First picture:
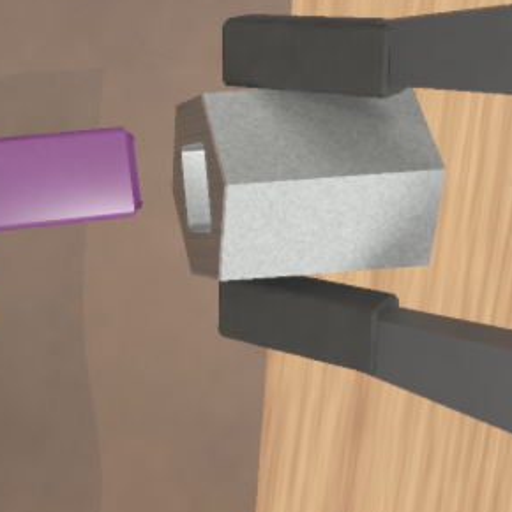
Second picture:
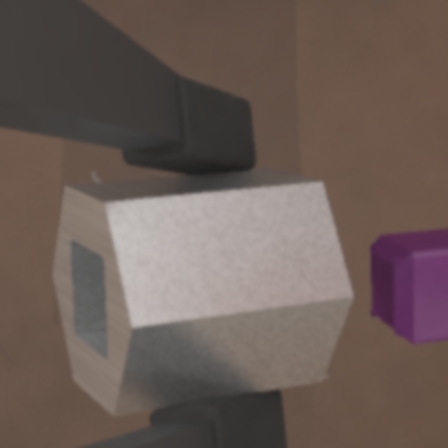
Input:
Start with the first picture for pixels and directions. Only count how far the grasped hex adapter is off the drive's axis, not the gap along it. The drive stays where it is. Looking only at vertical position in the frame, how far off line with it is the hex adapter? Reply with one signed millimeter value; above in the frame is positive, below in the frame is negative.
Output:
-3.3 mm
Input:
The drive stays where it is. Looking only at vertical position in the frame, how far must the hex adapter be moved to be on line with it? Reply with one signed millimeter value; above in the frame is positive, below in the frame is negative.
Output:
+3.3 mm
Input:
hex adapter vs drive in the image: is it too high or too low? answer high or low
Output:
low
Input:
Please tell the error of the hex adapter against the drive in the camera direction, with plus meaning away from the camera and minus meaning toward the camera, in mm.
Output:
+1.7 mm
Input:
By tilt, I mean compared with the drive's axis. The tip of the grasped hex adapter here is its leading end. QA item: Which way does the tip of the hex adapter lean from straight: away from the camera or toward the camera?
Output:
The tip leans 12° away from the camera.
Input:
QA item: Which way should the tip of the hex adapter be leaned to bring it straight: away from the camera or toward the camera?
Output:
The tip should be leaned 12° toward the camera.
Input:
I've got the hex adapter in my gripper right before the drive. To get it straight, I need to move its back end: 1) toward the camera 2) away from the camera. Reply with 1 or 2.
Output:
2
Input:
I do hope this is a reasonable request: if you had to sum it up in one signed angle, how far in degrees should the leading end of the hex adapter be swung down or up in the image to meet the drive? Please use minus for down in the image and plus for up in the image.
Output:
-2°
